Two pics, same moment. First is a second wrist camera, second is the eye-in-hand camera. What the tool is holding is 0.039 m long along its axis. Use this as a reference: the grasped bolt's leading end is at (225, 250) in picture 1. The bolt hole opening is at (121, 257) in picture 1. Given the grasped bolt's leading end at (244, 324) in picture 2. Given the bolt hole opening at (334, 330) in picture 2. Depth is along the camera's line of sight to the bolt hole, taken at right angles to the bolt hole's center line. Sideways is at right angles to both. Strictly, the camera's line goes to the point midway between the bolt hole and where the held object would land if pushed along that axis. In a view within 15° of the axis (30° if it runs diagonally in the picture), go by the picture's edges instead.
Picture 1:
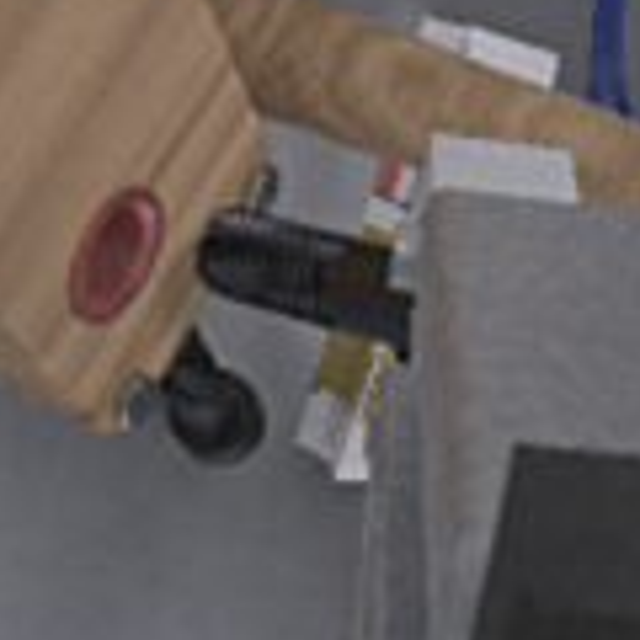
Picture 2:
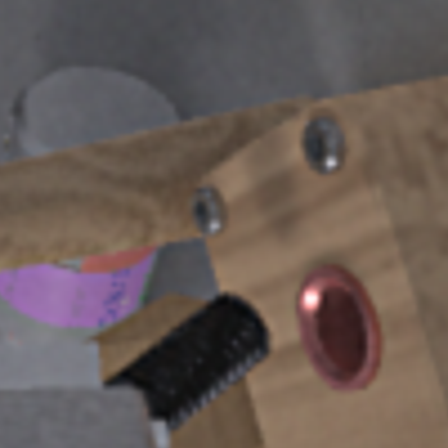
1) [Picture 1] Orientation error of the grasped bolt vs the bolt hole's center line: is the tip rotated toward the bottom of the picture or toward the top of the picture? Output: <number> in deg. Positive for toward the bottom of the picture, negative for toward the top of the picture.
5

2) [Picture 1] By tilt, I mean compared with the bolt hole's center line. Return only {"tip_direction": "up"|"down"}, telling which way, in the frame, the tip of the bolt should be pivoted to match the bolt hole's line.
{"tip_direction": "up"}

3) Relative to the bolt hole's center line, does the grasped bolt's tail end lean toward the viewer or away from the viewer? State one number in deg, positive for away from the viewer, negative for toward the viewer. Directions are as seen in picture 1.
-20

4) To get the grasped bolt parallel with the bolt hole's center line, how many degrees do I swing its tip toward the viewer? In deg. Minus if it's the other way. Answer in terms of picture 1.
20

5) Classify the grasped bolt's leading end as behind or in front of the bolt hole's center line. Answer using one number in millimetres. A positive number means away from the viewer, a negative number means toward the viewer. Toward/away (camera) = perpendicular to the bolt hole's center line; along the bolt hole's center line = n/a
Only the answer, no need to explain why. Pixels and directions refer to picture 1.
5.7

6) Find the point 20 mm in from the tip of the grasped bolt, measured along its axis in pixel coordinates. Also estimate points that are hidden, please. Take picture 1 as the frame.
(367, 290)

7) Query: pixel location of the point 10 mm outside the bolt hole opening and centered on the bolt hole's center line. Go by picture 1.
(201, 294)

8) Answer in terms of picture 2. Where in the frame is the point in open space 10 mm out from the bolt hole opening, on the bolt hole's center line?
(265, 349)

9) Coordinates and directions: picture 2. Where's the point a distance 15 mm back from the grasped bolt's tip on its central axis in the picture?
(156, 393)

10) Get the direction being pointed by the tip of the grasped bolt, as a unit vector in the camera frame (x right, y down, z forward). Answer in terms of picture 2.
[0.74, -0.45, 0.49]

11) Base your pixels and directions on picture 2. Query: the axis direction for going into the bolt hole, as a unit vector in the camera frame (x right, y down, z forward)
[0.90, -0.14, 0.42]

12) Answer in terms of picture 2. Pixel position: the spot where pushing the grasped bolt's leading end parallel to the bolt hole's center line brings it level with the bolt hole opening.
(296, 310)

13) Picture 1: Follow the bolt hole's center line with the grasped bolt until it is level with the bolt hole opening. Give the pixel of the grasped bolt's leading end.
(163, 223)

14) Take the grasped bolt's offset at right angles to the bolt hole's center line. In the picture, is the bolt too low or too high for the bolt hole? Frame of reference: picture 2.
It's too high in the picture.
